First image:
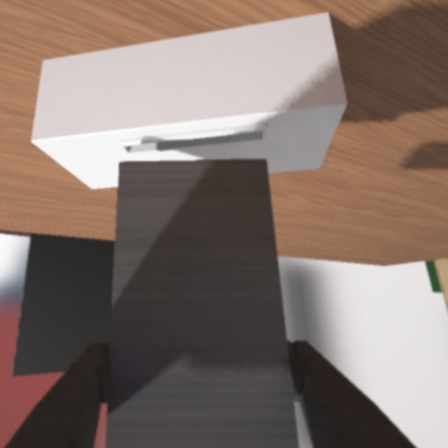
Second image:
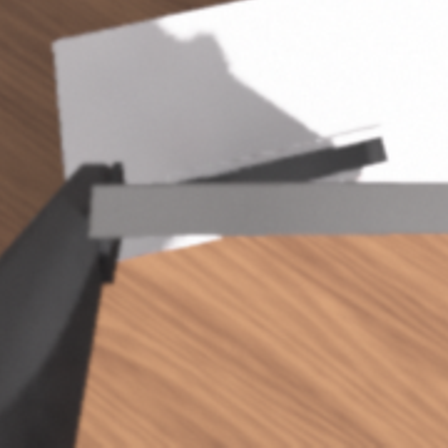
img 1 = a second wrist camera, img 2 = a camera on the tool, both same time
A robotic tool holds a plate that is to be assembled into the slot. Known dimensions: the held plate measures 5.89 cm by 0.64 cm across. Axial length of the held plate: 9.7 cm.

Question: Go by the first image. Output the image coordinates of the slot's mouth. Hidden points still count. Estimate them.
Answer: (191,142)
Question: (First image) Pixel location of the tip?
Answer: (192,162)
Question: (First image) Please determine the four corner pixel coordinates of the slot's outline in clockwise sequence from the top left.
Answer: (122,146), (262,130), (262,139), (128,153)
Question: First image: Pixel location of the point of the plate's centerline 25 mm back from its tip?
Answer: (194,222)
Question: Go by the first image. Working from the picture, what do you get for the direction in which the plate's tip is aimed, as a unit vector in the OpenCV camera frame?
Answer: [-0.01, -0.94, 0.35]
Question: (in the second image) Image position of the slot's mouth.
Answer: (282,172)
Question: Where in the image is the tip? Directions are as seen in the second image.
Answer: (285,195)
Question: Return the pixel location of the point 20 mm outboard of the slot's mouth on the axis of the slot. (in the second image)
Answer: (284,171)
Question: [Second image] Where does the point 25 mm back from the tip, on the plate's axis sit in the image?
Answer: (288,197)
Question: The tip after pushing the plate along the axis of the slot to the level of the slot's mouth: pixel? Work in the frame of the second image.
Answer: (283,194)
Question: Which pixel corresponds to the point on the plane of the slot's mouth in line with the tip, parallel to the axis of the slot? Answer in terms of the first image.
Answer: (191,136)
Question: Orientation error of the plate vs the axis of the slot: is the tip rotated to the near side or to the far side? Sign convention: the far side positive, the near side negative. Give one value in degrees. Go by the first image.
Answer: 0
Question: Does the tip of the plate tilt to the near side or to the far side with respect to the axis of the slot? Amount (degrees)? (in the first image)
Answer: 0 degrees
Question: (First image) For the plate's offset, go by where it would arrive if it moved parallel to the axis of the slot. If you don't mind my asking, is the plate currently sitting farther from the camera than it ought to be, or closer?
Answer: closer
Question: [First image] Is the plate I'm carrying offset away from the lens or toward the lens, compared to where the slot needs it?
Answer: It's offset toward the lens.
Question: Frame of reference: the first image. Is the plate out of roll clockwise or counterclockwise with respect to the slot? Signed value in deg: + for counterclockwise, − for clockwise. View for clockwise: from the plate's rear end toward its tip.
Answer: -11
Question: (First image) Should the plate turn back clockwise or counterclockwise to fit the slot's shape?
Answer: counterclockwise
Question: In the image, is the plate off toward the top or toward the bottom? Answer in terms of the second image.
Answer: Bottom
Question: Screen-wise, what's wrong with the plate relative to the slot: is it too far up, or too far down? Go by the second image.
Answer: It's too far down on the screen.
